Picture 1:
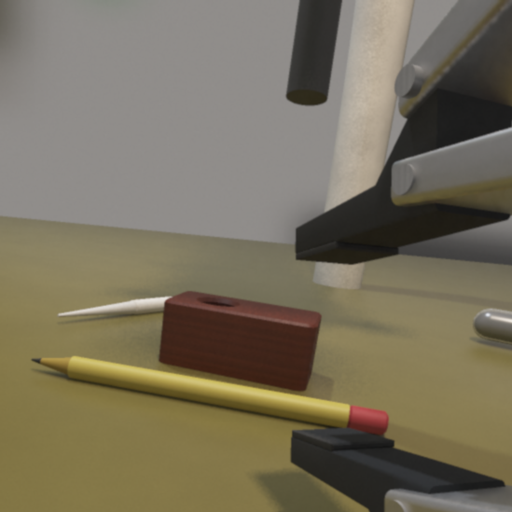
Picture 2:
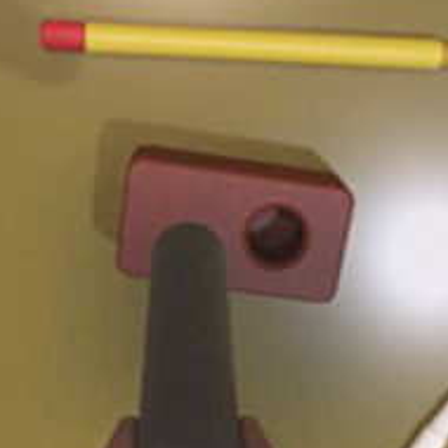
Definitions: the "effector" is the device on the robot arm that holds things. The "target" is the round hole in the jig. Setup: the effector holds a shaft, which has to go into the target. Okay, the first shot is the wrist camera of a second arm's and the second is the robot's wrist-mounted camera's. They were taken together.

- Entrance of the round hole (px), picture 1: (218, 301)
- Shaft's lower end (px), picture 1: (306, 97)
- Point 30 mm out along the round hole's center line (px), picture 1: (226, 232)
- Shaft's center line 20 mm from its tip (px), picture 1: (314, 41)
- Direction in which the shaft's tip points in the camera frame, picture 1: [-0.13, 0.99, 0.10]
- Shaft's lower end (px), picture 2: (188, 257)
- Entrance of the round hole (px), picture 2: (276, 237)
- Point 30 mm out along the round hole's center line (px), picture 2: (284, 263)
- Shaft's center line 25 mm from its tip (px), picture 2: (188, 310)
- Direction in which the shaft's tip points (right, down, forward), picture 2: [0.00, -0.55, 0.84]
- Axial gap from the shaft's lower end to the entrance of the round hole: 82.5 mm
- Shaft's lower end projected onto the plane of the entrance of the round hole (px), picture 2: (190, 187)
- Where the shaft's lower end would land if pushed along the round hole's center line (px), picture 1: (272, 315)

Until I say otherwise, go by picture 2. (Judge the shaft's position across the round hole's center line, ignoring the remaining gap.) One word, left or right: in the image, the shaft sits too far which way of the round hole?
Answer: left

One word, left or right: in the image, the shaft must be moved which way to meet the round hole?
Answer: right

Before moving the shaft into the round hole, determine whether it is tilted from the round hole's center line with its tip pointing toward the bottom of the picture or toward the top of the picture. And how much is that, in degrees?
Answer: 9° up

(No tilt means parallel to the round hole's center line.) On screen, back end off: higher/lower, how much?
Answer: Lower, 9°

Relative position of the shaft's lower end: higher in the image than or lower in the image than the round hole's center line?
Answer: Higher

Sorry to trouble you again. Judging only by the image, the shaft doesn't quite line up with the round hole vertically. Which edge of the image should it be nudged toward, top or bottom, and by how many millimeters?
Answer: Bottom, 14.0 mm

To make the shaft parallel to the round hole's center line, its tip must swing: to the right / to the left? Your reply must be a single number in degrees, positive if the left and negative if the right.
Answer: 0
